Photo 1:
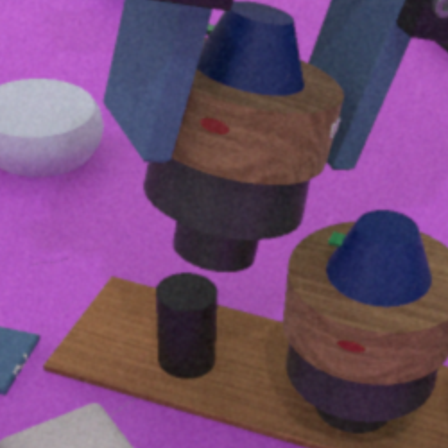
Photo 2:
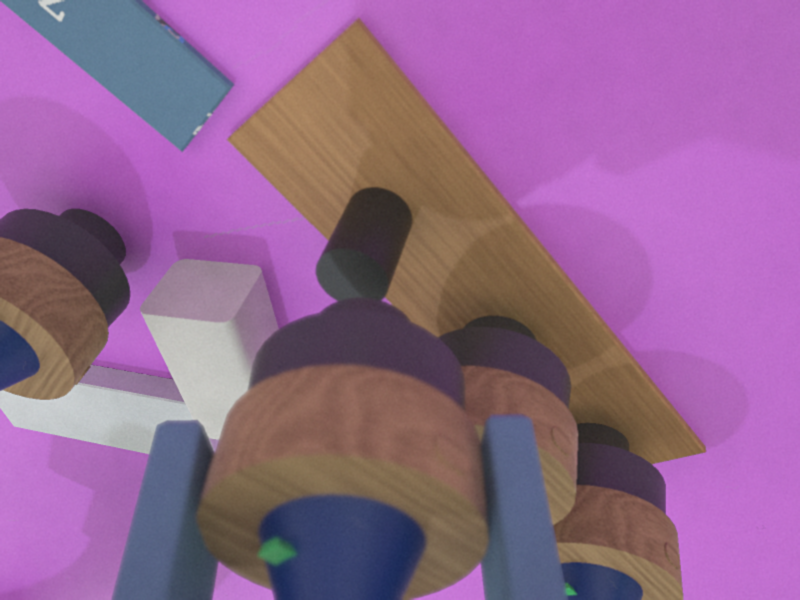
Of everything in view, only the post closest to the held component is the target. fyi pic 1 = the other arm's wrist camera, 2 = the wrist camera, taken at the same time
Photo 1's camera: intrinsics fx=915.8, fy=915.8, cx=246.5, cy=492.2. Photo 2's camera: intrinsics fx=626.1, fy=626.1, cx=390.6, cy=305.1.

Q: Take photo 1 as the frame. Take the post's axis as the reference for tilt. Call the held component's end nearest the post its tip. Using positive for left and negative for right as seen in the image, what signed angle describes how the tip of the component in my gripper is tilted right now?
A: 9°
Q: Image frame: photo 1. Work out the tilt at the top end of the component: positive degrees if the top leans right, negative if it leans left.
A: +9°
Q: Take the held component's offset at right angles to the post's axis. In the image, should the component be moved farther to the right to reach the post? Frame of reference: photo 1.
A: No
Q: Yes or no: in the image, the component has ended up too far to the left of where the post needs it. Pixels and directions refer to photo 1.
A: No
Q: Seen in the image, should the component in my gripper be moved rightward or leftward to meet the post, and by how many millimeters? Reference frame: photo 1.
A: Leftward, 7 mm
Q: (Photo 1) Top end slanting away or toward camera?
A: away
